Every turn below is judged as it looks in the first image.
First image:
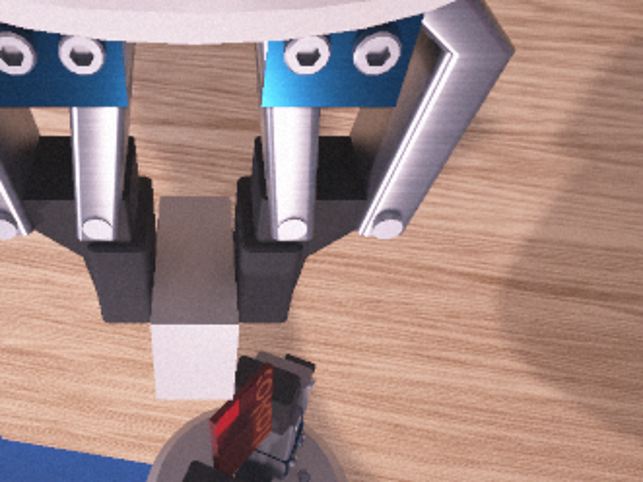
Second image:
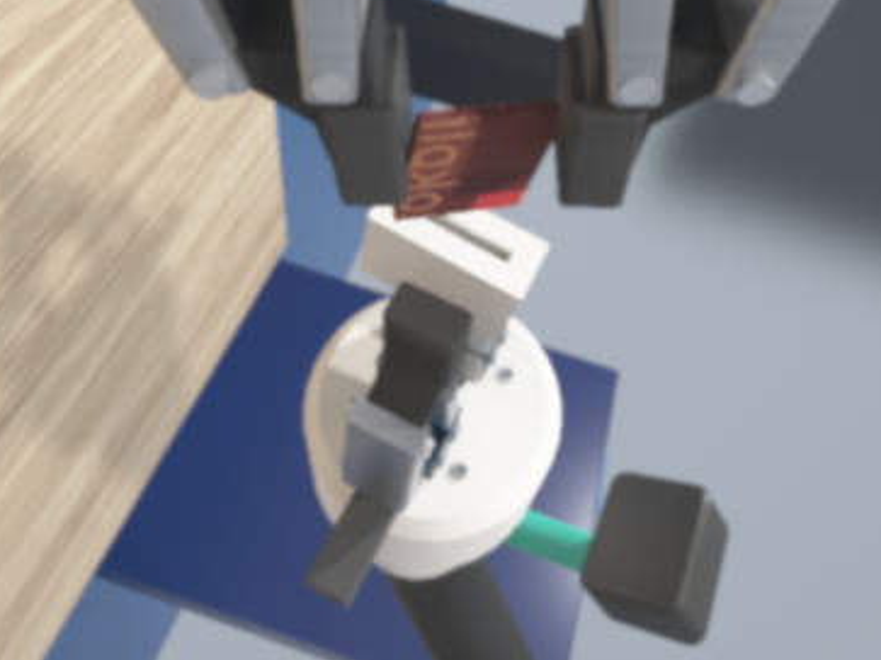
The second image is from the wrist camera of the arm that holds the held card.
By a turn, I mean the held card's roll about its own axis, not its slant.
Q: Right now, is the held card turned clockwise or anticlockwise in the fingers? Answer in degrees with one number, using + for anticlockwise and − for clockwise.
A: -15.1

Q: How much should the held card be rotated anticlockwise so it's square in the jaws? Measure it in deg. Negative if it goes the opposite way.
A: 15.1
